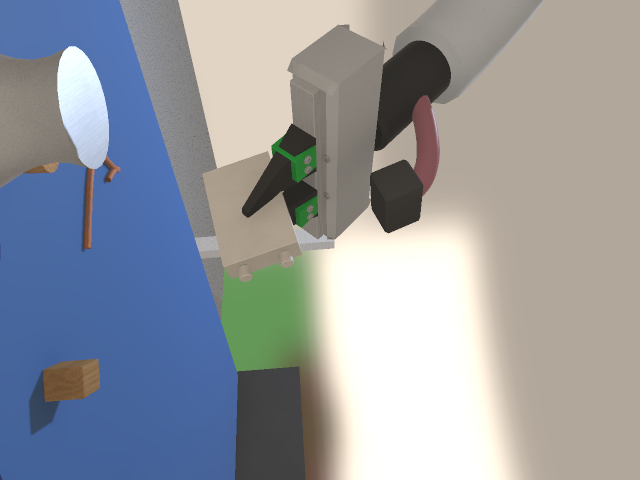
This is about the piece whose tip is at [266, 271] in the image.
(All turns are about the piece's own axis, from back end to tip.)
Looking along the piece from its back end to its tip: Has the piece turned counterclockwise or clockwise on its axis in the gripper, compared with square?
clockwise
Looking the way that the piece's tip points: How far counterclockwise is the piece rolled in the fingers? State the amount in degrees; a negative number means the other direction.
-8.7
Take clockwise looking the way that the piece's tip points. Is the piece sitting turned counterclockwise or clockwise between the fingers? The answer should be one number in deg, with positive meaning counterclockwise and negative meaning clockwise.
-8.7
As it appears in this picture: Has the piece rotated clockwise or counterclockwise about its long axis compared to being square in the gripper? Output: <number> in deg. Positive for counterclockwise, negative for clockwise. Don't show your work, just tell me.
8.7
